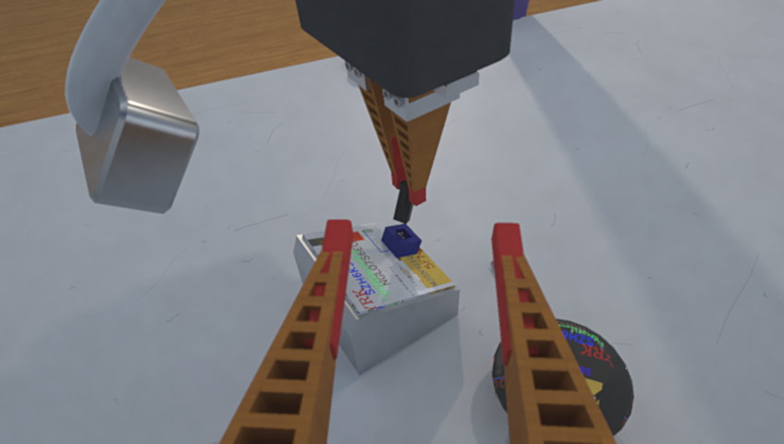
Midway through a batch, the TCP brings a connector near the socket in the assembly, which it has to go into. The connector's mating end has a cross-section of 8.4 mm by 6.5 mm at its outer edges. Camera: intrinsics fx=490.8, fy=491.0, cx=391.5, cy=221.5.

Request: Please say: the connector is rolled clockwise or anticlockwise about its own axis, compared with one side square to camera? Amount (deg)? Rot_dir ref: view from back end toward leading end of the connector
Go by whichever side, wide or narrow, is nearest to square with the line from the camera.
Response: Can't tell exactly from this view: somewhere between 23 deg clockwise and 7 deg anticlockwise. A closer look or another angle would help.
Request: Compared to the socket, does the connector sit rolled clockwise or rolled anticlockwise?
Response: anticlockwise
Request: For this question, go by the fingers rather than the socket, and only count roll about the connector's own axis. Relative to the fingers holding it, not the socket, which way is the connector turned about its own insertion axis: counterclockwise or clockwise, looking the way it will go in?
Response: Counterclockwise
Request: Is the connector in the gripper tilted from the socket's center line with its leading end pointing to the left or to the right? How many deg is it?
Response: 5 deg right
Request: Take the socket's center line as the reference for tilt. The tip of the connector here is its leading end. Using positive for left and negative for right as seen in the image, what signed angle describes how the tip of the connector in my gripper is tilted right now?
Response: -5°
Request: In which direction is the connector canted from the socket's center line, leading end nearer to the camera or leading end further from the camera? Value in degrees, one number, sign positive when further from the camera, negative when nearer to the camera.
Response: -5
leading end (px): [401, 220]
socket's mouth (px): [403, 233]
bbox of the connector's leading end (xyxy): [392, 215, 410, 224]
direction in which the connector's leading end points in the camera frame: [-0.19, 0.87, 0.46]
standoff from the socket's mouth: 7.2 mm
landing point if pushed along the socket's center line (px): [397, 230]
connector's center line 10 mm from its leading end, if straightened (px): [406, 205]
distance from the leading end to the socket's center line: 4.1 mm
